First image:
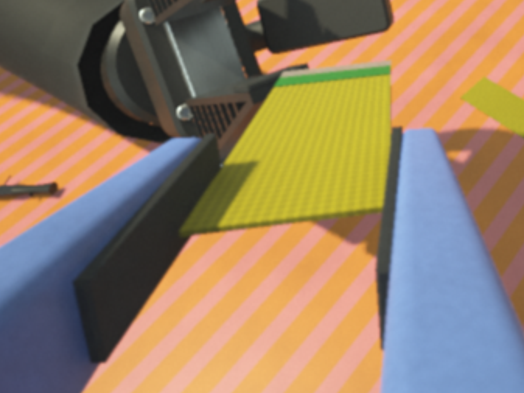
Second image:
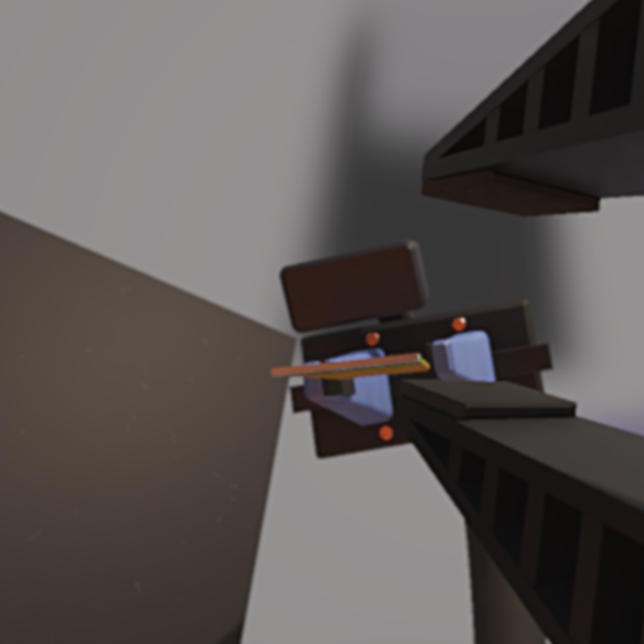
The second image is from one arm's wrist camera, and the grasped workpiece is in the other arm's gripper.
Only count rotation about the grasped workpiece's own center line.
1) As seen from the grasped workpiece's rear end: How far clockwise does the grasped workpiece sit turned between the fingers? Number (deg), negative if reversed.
-3
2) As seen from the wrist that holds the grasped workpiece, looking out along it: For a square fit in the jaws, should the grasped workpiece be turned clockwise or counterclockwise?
Clockwise
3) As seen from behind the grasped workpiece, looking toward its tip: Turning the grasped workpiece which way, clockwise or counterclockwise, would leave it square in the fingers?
Clockwise
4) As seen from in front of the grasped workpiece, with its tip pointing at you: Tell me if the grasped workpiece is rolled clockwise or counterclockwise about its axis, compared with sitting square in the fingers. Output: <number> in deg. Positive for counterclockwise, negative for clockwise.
-3
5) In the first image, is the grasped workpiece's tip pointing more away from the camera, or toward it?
Away
